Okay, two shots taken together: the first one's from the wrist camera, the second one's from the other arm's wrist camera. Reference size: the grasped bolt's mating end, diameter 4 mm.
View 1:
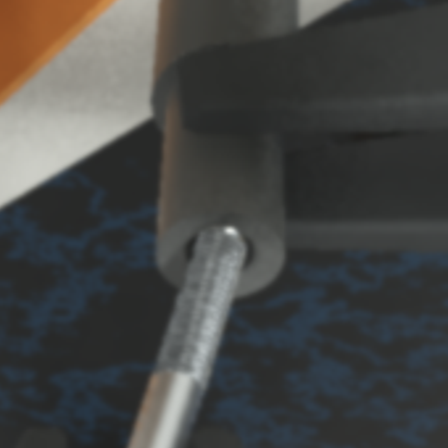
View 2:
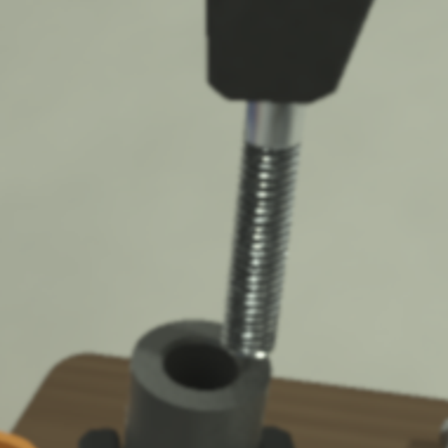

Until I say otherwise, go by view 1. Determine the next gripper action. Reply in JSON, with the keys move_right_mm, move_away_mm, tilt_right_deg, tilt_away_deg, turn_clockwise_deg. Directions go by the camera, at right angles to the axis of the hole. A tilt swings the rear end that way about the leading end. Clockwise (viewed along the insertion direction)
{"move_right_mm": -0.2, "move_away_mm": 3.2, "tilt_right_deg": 11, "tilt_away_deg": 1, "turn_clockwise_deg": 0}
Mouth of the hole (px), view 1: (219, 256)
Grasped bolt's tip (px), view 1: (222, 243)
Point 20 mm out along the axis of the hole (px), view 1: (212, 446)
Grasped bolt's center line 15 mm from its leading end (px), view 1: (179, 378)
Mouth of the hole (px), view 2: (201, 363)
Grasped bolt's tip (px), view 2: (247, 345)
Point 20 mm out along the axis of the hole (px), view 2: (232, 127)
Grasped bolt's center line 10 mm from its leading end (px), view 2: (262, 220)
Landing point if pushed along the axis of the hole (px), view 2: (244, 363)
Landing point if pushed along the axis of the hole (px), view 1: (222, 228)
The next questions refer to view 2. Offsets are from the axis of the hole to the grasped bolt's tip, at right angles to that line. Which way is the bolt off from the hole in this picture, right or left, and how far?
Right, 3.1 mm
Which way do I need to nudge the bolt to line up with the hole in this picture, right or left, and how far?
Left, 3.1 mm
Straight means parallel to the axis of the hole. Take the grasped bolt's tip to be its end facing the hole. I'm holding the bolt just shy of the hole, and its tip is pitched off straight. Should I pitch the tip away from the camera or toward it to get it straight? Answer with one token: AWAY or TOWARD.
AWAY
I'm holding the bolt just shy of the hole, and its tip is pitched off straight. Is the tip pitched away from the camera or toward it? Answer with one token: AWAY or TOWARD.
TOWARD
